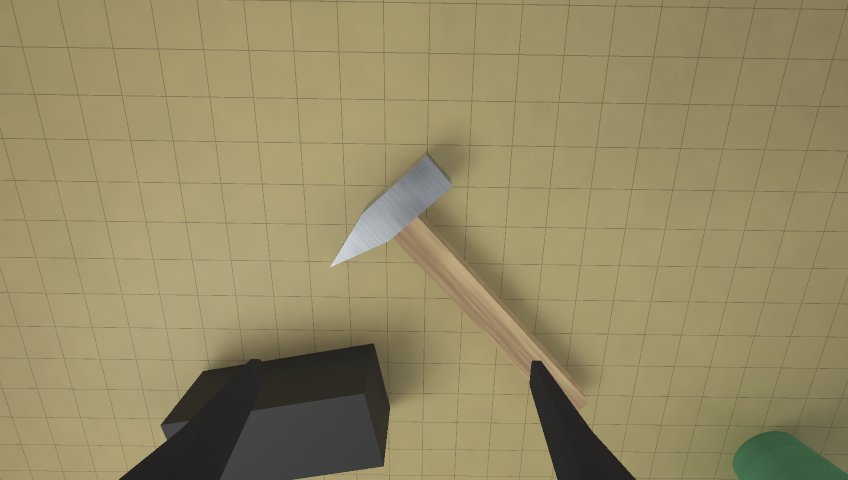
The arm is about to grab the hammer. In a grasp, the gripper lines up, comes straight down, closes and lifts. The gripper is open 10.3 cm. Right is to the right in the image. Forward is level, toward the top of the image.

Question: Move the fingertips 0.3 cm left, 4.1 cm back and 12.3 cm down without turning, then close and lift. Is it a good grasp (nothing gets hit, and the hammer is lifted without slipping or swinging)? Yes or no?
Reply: No
